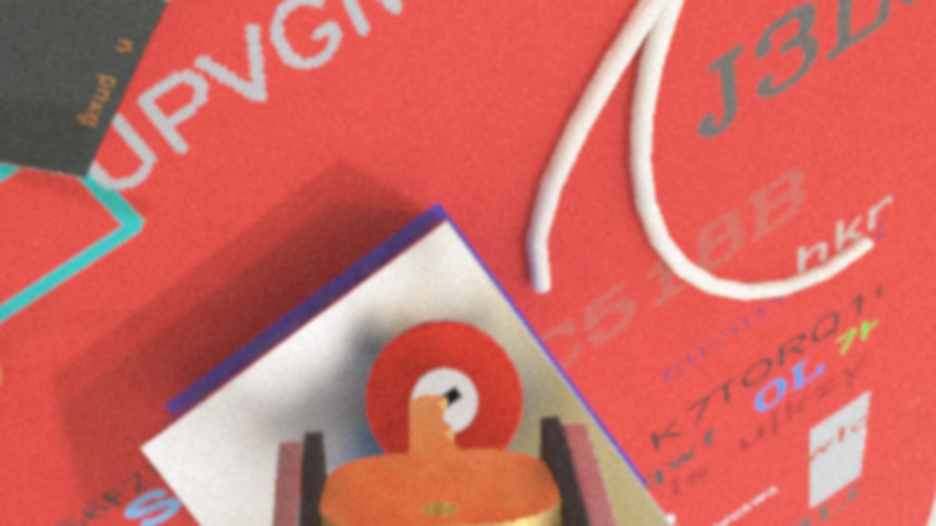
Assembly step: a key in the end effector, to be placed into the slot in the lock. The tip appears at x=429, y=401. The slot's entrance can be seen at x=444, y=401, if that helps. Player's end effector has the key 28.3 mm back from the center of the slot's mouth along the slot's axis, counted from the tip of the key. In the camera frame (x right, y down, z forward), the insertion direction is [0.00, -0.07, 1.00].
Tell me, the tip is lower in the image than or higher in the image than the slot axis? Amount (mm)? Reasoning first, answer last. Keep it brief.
Tip at x=429, y=401, slot at x=444, y=401
Gap along the axis ≈ 28.3 mm
Pushed straight in, it lands at x=423, y=369
Its miss has a component of 32.4 px toward the top of the picture
Scale that way ≈ 5.22 px/mm
Offset = 32.4 / 5.22 = 6.2 mm
Answer: higher, 6.2 mm
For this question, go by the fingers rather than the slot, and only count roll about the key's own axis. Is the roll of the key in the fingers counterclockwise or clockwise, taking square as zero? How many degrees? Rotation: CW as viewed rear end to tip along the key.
0 degrees
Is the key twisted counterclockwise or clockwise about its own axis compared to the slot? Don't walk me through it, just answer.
clockwise
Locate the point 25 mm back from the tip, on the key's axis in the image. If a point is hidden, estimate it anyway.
x=433, y=445
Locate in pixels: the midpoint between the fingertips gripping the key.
x=432, y=456
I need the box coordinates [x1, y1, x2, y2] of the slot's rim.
[426, 385, 463, 417]
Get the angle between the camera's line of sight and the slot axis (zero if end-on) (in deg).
13 degrees
